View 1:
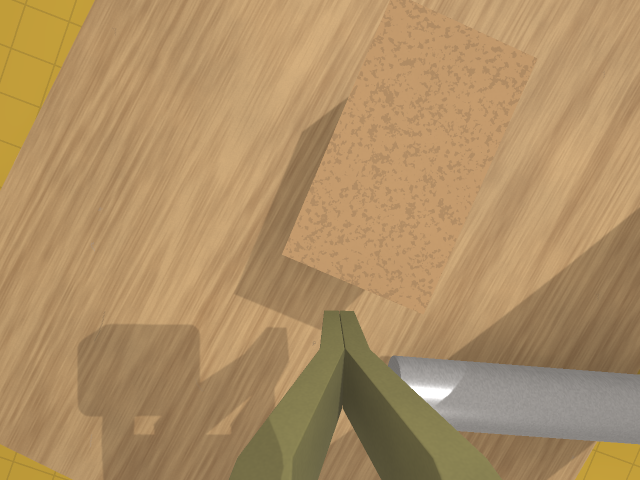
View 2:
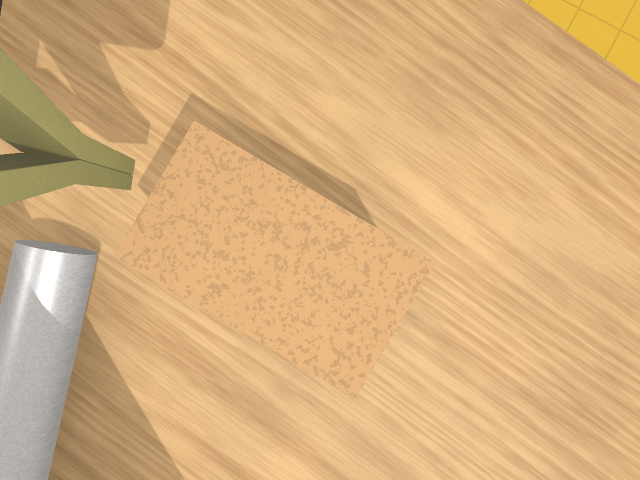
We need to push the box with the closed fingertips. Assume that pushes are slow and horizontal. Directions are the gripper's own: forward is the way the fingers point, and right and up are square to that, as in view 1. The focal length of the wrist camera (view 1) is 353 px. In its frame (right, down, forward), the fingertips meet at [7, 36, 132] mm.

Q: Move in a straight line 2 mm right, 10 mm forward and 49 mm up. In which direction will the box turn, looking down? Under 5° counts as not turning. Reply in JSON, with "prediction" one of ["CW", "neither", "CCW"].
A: {"prediction": "CW"}
